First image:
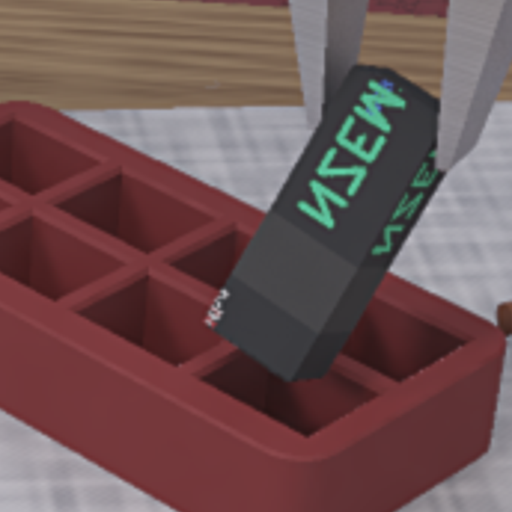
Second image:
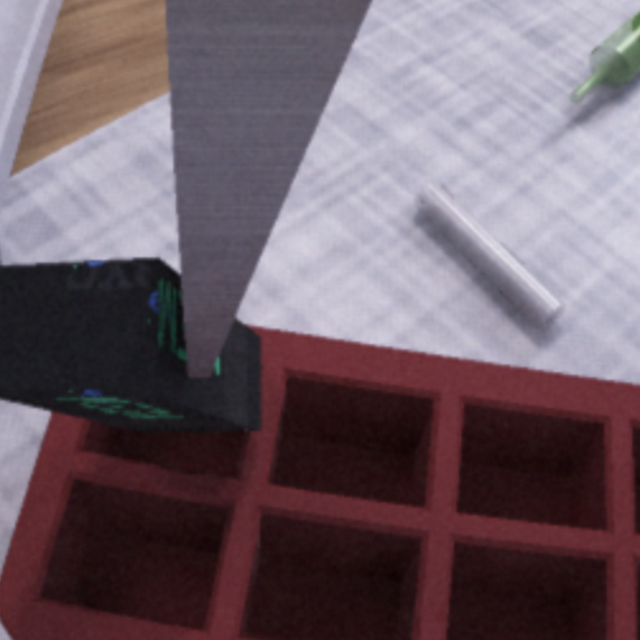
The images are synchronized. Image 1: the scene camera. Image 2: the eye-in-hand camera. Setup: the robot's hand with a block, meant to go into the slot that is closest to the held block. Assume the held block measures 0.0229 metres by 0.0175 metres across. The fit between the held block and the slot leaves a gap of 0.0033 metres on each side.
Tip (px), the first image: (262, 352)
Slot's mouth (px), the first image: (289, 382)
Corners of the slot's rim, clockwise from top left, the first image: (197, 375), (272, 333), (381, 390), (307, 433)
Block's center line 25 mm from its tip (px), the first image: (322, 251)
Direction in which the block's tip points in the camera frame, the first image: [-0.45, 0.83, 0.33]
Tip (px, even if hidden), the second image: (202, 385)
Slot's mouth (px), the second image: (171, 407)
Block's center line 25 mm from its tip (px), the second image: (161, 367)
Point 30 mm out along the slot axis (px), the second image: (162, 316)
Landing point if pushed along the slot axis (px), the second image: (203, 401)
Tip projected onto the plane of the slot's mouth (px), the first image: (259, 375)
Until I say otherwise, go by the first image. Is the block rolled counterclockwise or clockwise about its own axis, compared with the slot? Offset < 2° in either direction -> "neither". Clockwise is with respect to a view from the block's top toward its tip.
Counterclockwise
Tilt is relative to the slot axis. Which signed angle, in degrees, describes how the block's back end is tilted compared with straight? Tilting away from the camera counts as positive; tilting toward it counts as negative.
+17°
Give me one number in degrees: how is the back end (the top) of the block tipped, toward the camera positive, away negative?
-17°
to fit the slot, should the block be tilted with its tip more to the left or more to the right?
right
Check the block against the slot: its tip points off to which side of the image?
Left
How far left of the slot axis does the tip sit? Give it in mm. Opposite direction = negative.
6
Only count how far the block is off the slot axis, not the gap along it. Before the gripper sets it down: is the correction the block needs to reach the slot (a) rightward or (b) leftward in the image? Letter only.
a
